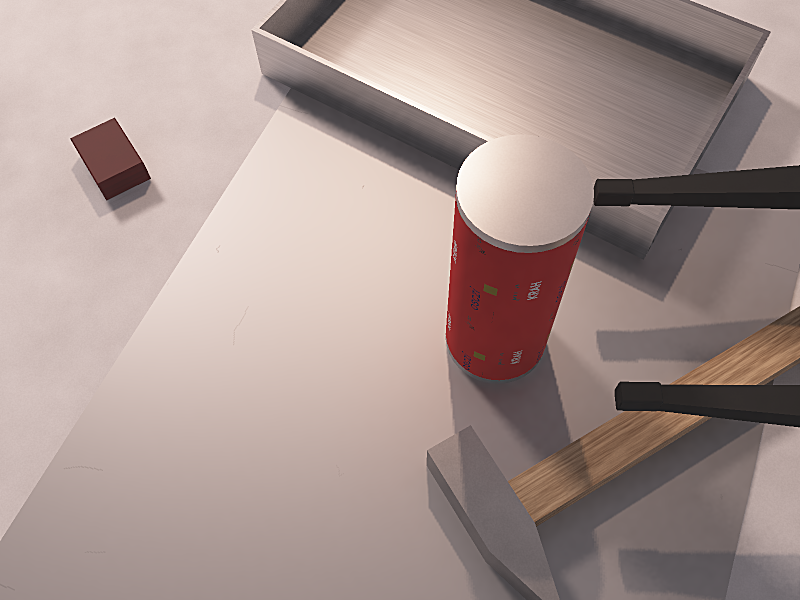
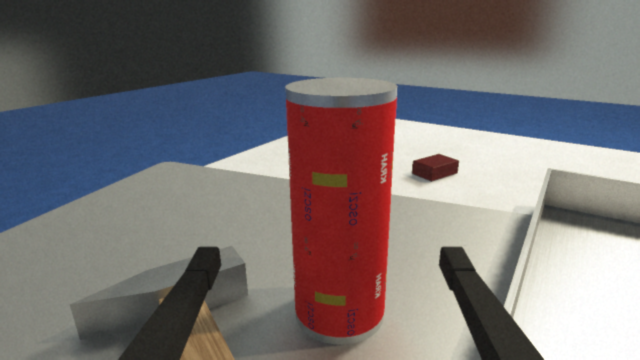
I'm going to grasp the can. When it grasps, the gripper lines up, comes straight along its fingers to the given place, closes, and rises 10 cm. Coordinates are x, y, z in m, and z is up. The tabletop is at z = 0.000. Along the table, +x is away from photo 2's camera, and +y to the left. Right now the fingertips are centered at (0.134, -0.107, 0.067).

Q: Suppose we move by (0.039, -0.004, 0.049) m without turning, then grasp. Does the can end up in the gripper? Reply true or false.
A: true

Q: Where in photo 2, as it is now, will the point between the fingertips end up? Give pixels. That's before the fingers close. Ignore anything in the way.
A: (335, 126)

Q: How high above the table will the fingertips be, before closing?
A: 0.116 m
